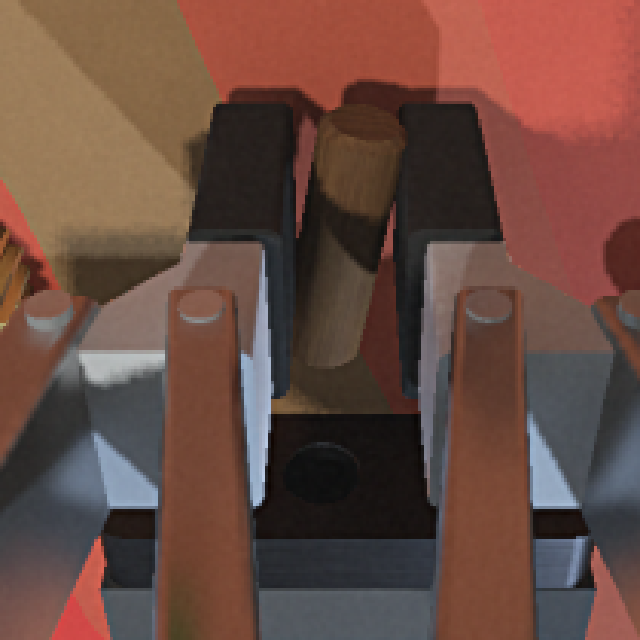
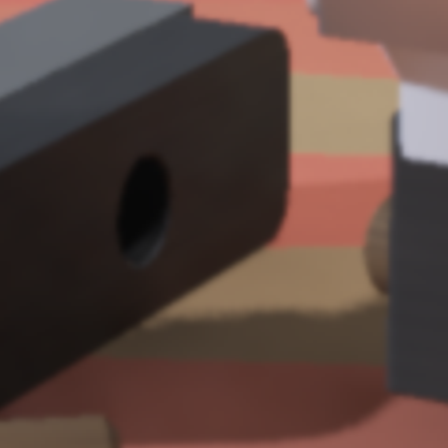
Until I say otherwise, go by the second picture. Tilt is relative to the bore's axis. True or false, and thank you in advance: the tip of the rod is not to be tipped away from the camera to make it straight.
True

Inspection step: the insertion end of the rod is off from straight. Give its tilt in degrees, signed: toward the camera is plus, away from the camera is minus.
-9°

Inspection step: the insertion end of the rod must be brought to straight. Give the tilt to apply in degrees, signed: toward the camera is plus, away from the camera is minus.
9°

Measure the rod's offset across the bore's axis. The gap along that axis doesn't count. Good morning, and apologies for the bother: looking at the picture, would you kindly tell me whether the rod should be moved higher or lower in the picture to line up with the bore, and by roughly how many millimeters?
Lower, by 1.0 mm

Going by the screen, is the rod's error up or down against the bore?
The error is up on the screen.
